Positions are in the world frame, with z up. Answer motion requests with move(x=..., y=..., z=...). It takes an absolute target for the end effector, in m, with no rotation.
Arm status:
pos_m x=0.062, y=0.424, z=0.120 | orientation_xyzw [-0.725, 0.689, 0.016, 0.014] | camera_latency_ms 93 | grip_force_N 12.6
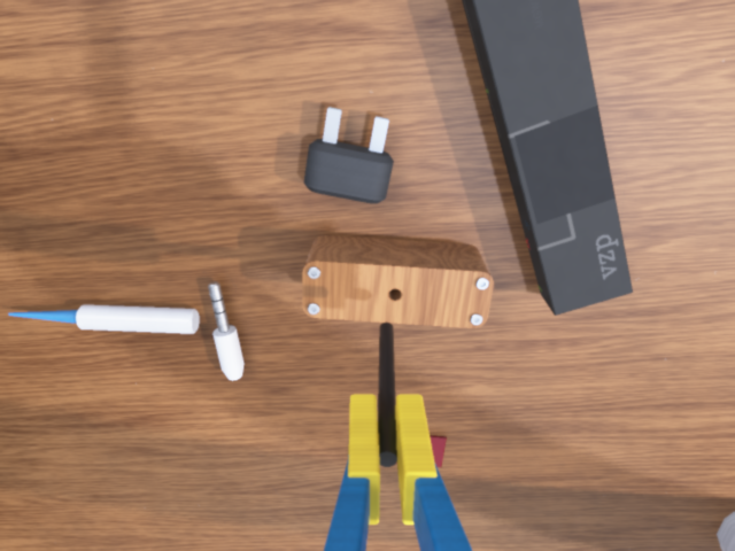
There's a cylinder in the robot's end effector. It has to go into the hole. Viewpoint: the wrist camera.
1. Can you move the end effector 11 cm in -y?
move(x=0.062, y=0.314, z=0.120)

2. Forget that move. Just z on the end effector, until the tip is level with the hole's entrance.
move(x=0.062, y=0.424, z=0.092)
